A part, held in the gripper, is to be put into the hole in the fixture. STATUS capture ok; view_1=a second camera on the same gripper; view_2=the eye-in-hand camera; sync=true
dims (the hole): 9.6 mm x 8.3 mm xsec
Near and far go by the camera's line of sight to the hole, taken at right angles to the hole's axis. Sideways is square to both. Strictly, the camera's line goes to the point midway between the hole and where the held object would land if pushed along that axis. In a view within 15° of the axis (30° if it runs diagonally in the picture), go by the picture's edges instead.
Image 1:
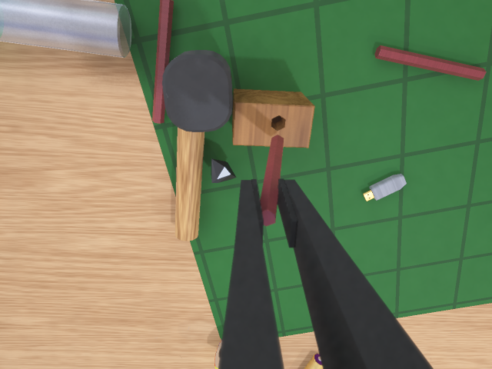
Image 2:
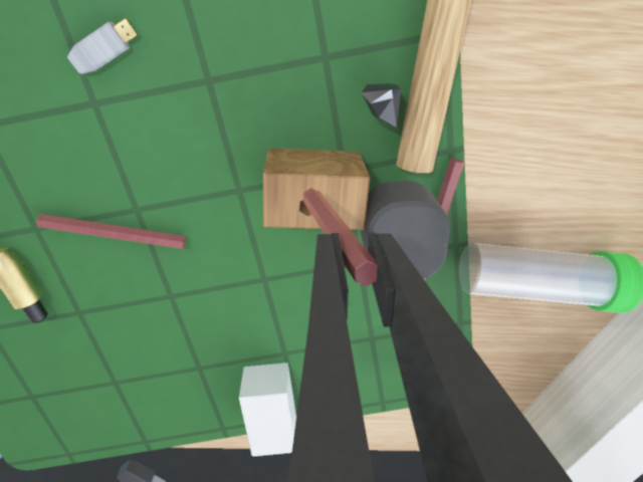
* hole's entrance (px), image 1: [278, 123]
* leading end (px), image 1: [277, 141]
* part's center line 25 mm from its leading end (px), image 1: [274, 159]
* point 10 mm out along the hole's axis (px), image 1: [280, 128]
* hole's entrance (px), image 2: [308, 206]
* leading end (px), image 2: [311, 196]
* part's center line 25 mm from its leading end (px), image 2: [324, 214]
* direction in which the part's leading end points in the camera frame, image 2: [-0.22, -0.37, 0.90]
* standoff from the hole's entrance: 8.5 mm
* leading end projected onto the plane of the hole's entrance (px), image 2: [311, 189]
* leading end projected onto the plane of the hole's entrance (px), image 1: [275, 136]
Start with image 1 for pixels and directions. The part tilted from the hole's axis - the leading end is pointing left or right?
right
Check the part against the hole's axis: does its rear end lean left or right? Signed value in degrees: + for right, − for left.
-11
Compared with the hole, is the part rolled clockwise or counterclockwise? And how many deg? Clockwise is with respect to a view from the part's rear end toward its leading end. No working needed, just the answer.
3° counterclockwise
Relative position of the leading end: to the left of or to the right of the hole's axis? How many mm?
4.6 mm left
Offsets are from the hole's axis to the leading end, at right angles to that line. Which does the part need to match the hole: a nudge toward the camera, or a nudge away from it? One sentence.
It needs a nudge toward the camera.
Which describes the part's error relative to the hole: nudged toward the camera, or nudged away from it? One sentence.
It's nudged away from the camera.
